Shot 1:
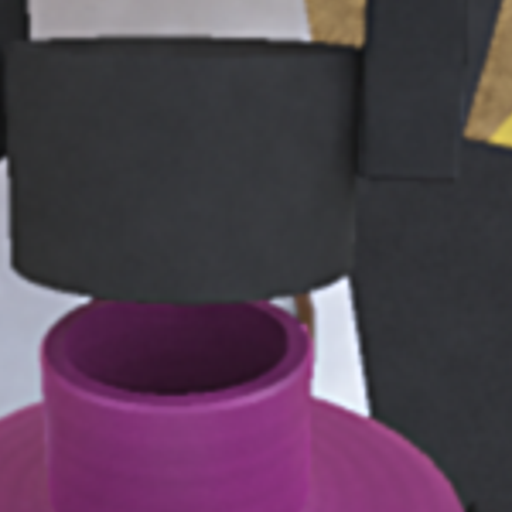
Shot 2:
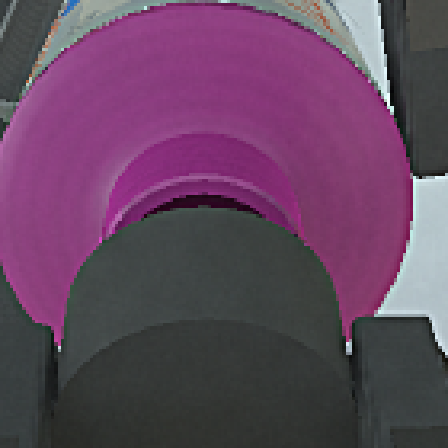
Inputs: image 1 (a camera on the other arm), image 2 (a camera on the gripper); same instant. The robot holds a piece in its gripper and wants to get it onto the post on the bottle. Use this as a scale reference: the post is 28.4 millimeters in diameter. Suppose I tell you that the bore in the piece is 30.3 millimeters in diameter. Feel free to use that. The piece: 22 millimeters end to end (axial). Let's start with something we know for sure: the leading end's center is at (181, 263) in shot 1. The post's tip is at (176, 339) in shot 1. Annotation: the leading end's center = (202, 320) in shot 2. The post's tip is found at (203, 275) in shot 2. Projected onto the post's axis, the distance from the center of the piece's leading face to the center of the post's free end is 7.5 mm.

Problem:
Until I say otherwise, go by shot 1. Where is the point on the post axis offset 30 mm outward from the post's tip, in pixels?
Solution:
(171, 51)
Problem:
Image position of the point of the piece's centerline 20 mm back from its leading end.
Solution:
(183, 63)
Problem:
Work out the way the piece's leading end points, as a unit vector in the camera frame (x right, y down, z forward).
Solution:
[-0.01, 0.96, 0.28]
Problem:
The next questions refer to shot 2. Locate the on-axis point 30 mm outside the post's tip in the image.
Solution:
(206, 392)
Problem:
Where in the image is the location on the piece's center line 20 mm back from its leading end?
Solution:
(205, 430)
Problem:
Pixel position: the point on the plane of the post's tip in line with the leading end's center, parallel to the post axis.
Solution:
(202, 294)
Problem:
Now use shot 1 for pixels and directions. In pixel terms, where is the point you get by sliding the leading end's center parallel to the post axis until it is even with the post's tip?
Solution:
(182, 328)
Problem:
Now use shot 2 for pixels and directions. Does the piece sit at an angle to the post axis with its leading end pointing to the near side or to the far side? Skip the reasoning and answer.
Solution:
Near side
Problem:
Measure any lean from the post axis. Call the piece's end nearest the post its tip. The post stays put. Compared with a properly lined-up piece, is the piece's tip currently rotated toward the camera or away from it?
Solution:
The tip is rotated 11° toward the camera.
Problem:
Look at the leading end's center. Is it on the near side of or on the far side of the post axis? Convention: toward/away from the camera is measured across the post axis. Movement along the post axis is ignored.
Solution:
Far side
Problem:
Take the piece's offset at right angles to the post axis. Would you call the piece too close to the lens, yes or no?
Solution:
No
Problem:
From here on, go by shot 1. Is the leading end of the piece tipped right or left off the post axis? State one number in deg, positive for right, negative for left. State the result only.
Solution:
-1
